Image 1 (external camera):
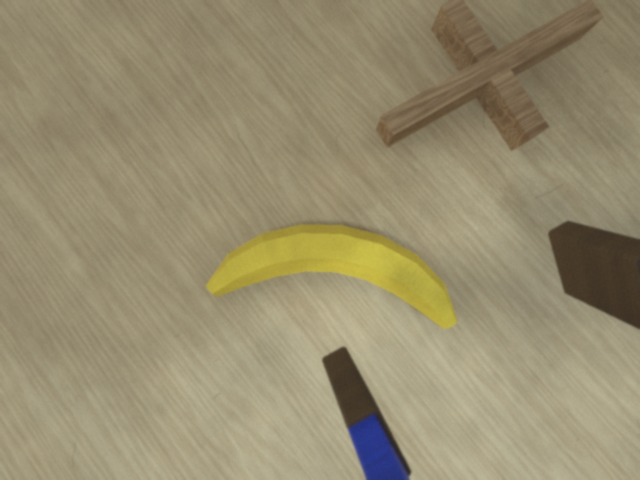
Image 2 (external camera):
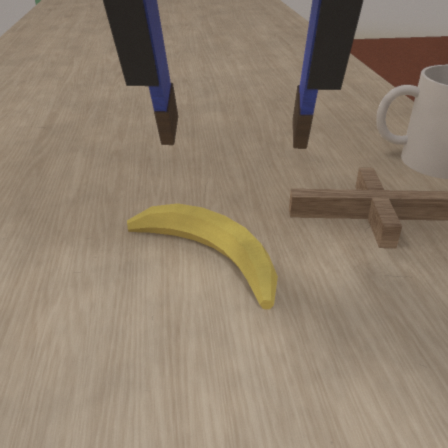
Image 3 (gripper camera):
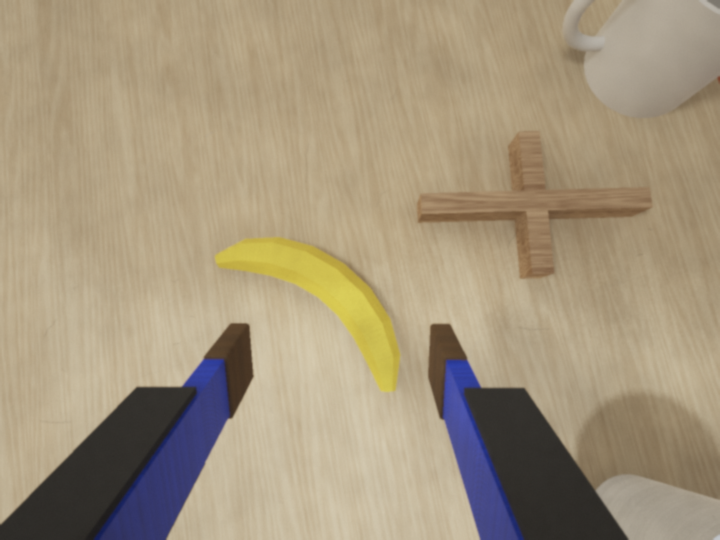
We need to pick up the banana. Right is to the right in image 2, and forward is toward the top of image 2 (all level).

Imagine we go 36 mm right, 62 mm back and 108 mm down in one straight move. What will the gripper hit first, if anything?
Nothing
